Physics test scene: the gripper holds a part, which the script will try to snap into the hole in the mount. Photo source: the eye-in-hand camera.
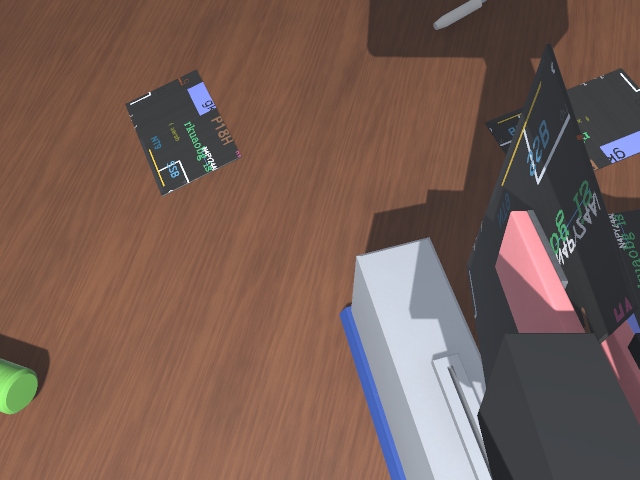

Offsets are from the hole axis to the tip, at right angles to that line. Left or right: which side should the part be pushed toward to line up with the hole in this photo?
right
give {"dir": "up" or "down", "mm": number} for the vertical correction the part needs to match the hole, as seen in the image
{"dir": "down", "mm": 23.0}
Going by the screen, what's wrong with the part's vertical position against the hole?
It's high
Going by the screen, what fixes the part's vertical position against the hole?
Bring it lower
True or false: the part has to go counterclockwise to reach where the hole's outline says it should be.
True.
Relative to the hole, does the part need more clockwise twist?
No.
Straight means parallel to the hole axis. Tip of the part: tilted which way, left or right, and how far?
2.2° to the right
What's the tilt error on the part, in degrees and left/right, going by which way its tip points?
2.2° right
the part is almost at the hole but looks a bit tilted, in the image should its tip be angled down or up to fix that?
its tip should be angled up.
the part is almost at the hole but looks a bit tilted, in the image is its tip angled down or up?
its tip is angled down.
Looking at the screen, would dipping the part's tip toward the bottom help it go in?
No
